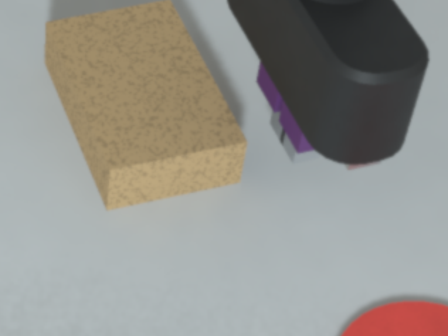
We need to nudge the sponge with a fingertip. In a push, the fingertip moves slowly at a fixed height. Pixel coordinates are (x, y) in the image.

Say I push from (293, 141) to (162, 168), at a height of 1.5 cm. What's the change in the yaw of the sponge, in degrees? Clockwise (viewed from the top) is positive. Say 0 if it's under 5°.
32
